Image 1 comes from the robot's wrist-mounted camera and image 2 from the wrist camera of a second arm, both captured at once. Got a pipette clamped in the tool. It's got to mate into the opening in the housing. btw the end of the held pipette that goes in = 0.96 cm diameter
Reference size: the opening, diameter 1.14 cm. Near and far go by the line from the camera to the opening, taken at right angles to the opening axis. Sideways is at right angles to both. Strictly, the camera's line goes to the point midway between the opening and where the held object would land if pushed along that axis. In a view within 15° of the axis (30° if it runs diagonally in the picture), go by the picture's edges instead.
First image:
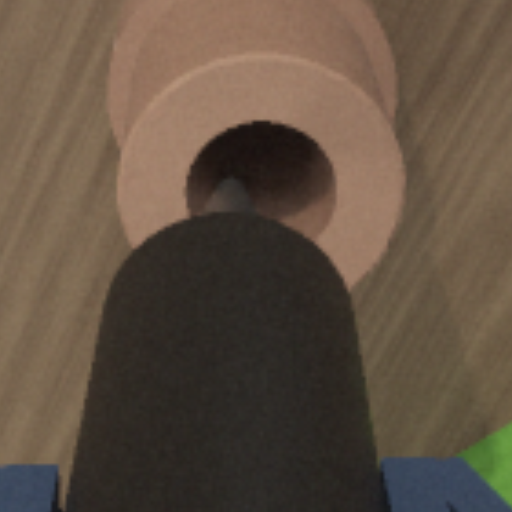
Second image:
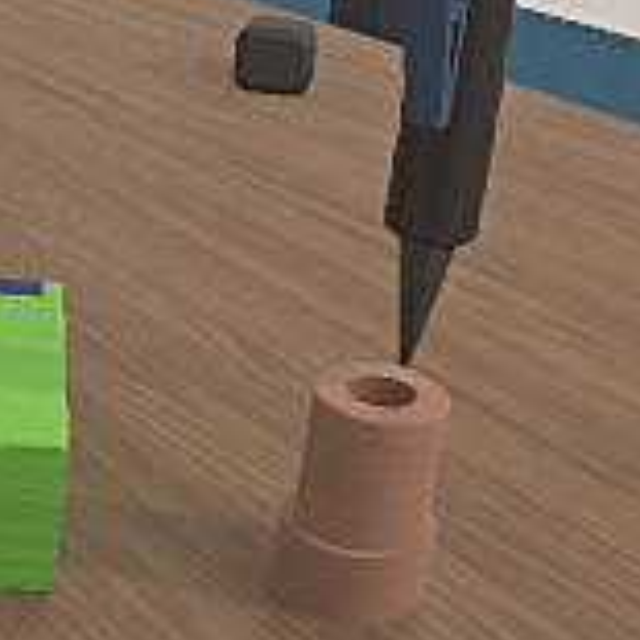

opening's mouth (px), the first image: [261, 192]
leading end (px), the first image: [230, 190]
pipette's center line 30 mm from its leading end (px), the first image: [227, 392]
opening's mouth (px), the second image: [382, 391]
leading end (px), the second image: [404, 364]
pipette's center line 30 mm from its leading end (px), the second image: [438, 179]
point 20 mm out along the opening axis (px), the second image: [402, 271]
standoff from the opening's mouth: 4.3 mm
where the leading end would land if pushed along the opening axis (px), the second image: [399, 389]
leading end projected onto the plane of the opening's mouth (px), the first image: [229, 168]
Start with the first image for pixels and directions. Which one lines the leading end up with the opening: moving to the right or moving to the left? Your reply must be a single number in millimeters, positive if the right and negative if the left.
2.2
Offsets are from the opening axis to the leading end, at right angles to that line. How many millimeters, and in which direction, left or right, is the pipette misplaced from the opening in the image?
2.2 mm, left
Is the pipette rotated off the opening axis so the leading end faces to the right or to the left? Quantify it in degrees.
right, 1°
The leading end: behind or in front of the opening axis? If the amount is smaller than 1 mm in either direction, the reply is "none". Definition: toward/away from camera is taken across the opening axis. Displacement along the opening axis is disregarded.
in front
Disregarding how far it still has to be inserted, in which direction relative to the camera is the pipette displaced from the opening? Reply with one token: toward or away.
toward
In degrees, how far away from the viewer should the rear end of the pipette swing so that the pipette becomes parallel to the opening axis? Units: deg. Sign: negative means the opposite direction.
1
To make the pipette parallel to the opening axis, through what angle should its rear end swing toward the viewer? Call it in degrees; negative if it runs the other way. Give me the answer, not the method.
-1
